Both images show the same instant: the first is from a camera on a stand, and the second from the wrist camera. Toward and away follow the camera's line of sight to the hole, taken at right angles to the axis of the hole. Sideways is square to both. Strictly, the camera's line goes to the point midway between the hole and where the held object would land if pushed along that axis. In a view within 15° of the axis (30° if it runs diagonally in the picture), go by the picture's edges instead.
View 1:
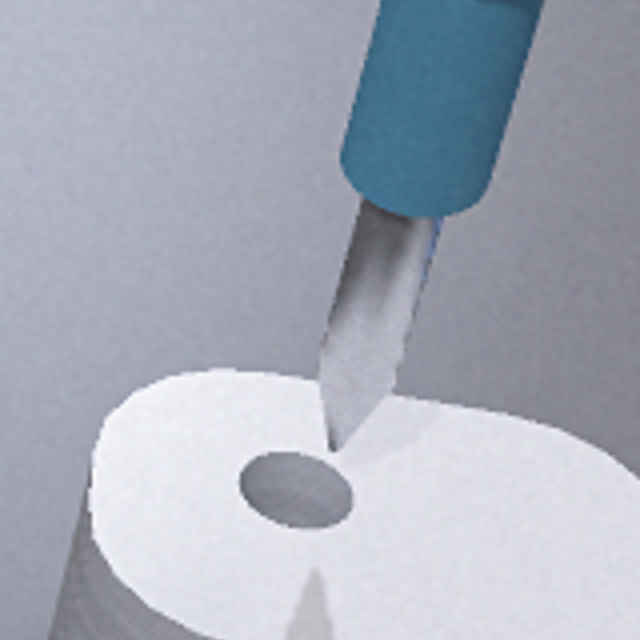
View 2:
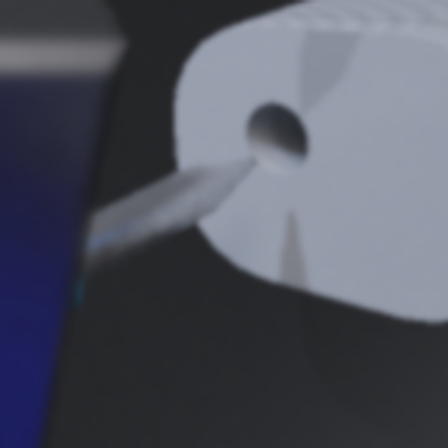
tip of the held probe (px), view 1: [334, 448]
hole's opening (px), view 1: [296, 490]
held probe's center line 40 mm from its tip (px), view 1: [448, 47]
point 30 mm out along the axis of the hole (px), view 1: [387, 180]
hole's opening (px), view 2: [276, 138]
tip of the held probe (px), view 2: [255, 161]
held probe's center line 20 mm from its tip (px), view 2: [114, 233]
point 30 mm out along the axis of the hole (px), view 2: [69, 223]
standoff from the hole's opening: 5.4 mm
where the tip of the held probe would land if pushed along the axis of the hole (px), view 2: [289, 147]
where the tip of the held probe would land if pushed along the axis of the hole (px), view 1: [318, 501]
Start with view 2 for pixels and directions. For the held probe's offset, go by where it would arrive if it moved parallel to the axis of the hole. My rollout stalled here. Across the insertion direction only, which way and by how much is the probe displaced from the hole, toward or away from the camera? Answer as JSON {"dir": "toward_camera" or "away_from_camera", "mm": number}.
{"dir": "toward_camera", "mm": 1.1}
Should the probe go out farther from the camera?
Yes
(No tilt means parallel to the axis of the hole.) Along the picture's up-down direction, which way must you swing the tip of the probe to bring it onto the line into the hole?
Downward
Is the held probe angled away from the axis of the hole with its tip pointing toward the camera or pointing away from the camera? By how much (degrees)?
toward, 3°
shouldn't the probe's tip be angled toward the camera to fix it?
no
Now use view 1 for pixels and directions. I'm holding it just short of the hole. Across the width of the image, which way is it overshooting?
To the right.
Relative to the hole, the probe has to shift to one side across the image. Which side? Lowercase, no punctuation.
left
